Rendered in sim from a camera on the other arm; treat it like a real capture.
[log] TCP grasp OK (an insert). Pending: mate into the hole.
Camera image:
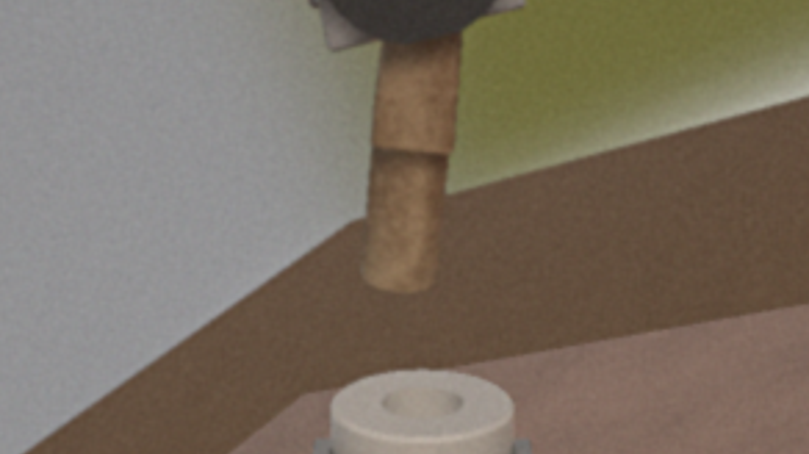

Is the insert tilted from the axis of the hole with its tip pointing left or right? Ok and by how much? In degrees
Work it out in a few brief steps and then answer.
Tip at (398, 277)
20 mm back along its center line: (417, 79)
If it were straight, that would be at (396, 73)
The difference has a component of 20.5 px right
At about 10.73 px/mm, that's 20.5 / 10.73 = 1.9 mm
Its rear end leans asin(1.9 / 20) = 5° that way, so its tip points left
Answer: Left, 5°

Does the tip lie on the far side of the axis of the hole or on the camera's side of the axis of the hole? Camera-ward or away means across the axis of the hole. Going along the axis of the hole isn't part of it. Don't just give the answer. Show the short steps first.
Tip at (398, 277), hole at (422, 402)
Gap along the axis ≈ 10.5 mm
Pushed straight in, it lands at (398, 376)
Its miss has a component of 25.8 px away from the camera
Scale that way ≈ 3.78 px/mm
Offset = 25.8 / 3.78 = 6.8 mm
Answer: Far side

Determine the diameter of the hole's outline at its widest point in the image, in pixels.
82 px

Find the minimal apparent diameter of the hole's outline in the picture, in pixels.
31 px

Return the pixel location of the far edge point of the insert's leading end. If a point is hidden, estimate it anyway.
(398, 262)

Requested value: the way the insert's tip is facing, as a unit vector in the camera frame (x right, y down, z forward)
[-0.10, 0.85, 0.51]

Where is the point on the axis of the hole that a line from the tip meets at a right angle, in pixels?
(422, 300)
